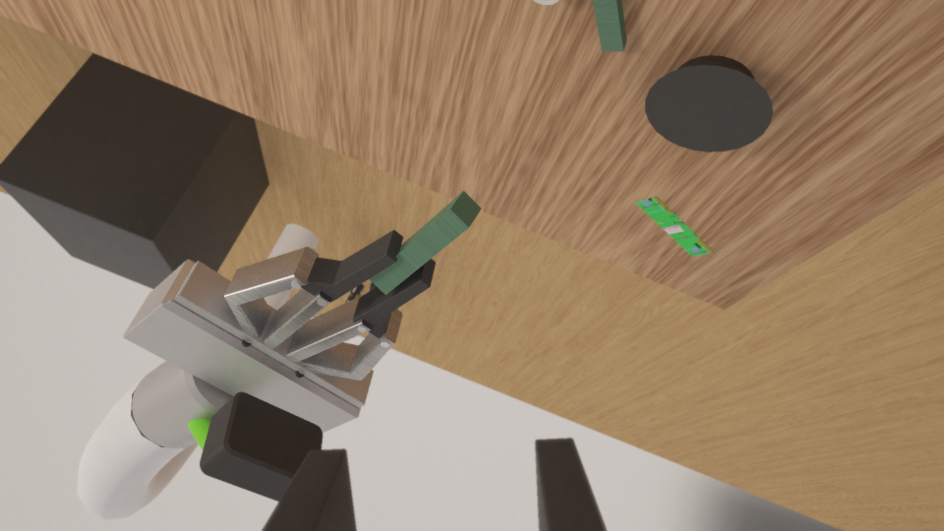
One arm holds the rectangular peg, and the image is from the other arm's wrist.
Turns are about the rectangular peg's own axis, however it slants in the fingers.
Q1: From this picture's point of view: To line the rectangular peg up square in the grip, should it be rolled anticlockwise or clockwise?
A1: Anticlockwise
